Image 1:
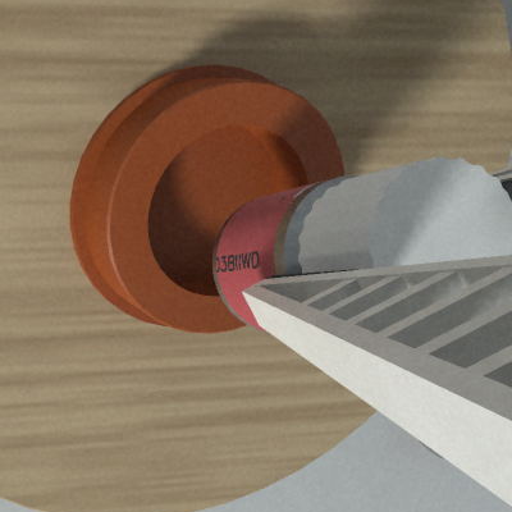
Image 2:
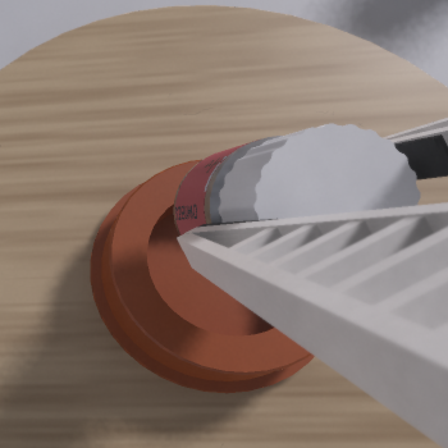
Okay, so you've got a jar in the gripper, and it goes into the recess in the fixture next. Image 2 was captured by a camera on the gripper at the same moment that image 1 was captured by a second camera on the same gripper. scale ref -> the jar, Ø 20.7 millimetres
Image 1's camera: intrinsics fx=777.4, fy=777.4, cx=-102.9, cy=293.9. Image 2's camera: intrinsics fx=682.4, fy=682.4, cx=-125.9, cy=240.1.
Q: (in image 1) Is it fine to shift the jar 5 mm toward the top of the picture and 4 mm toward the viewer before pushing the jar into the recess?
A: No. Tilt the jar's rear end 17.6° toward the bottom of the picture and 8.1° away from the viewer, pivoting on its leading end. Then make that move, and guide it straight in.
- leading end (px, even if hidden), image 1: (268, 265)
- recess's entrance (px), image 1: (229, 213)
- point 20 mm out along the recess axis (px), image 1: (311, 241)
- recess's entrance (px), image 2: (227, 260)
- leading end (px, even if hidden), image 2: (231, 210)
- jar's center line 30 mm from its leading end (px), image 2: (323, 202)
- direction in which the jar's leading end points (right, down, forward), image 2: [0.12, -0.01, 0.99]
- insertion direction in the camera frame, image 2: [0.15, 0.32, 0.94]
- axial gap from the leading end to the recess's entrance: 10 mm
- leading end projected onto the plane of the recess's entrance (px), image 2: (213, 229)
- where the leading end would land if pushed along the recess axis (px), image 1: (232, 250)
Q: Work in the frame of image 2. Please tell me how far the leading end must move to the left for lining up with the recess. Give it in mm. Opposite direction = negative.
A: -1
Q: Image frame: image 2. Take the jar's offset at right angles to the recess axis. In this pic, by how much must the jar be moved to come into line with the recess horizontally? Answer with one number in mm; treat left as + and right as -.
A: -1 mm
